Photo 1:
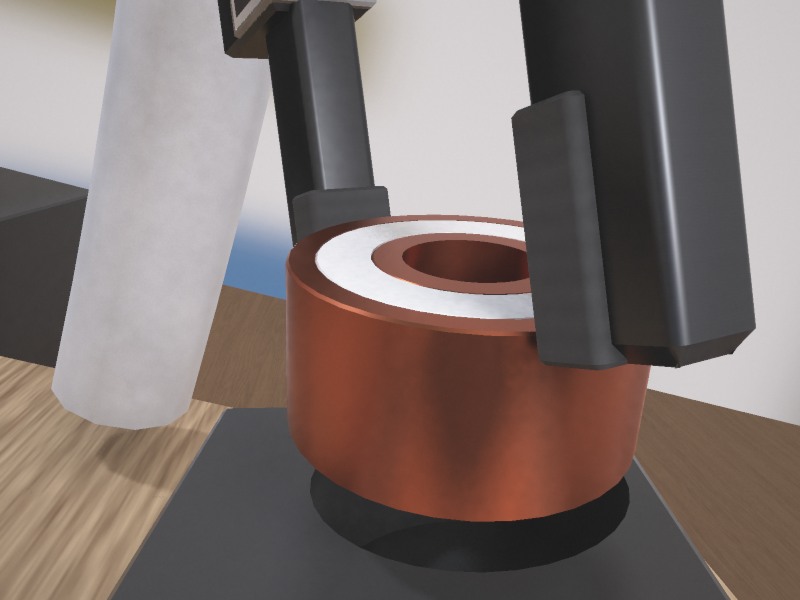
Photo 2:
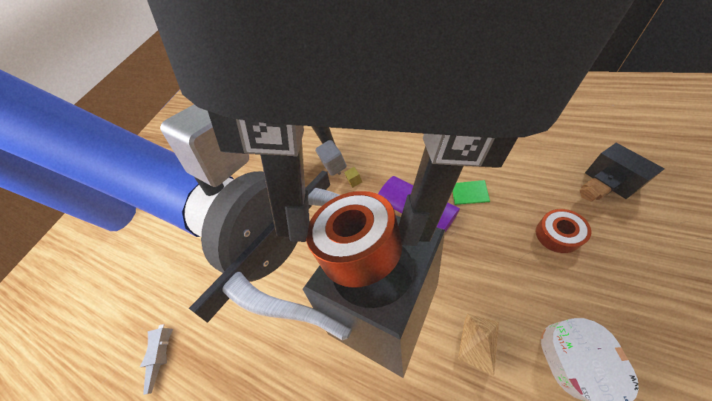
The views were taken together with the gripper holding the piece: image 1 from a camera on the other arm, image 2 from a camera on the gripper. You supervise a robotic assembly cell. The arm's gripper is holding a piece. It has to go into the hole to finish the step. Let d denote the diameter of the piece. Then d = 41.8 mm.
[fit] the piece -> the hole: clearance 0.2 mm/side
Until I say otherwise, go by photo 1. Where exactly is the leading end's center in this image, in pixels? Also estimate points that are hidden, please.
(459, 412)
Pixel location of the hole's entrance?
(466, 476)
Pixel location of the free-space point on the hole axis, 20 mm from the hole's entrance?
(467, 334)
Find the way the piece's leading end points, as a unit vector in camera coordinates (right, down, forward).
[-0.05, 0.94, 0.35]
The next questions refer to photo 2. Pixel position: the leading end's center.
(360, 248)
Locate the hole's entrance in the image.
(372, 267)
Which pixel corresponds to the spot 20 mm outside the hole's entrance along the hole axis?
(367, 244)
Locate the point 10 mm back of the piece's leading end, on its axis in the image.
(355, 235)
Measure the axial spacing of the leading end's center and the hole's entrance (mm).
11.9
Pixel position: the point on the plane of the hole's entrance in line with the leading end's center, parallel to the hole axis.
(363, 261)
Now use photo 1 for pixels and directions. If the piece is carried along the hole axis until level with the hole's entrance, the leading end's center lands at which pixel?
(459, 499)
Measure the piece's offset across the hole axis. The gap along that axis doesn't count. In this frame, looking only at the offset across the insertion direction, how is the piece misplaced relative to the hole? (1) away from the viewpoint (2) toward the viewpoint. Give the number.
2
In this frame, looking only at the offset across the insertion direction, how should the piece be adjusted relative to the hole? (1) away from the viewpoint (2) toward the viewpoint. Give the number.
1
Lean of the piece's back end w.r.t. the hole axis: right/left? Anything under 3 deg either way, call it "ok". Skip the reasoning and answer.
Right
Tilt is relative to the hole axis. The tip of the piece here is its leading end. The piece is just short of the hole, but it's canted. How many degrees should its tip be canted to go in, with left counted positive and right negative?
-4.2°
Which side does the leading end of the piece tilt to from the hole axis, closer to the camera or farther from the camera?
Farther
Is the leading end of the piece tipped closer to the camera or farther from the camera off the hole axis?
Farther
